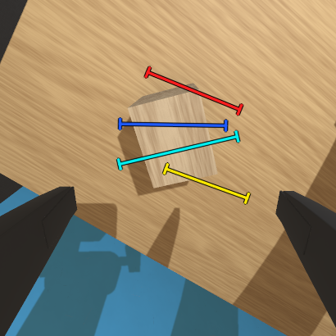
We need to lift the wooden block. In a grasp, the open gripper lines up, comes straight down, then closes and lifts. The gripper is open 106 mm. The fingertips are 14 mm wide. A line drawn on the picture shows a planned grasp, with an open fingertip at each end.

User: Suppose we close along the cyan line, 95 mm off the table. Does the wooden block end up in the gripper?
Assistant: No
